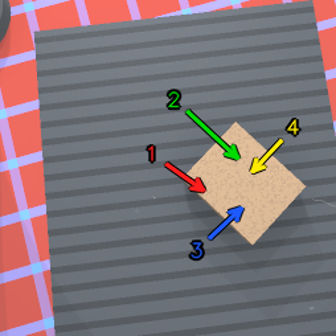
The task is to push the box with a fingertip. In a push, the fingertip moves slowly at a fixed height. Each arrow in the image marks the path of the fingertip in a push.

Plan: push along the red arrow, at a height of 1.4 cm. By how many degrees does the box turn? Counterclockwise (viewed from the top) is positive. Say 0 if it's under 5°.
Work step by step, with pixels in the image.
The push goes from (167, 164) to (203, 190).
In the image, it goes mostly right.
The center of mass is at (242, 183).
The push's line passes below the center of mass.
Pushing right, below the center of mass, turns it counterclockwise.
Answer: 14
